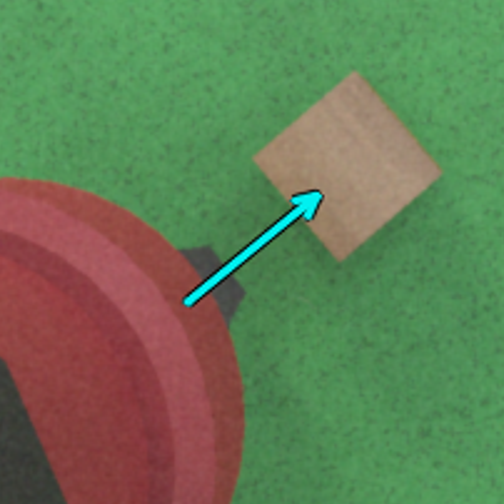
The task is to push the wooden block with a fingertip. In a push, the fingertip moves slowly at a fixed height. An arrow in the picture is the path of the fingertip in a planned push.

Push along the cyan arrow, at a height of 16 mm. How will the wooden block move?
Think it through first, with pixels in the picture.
The push goes from (188, 301) to (316, 195).
In the picture, it goes mostly right.
The center of mass is at (352, 164).
The push's line passes through the center of mass.
Pushing right, through the center of mass, slides it with almost no turn.
Answer: It slides along with almost no turn.
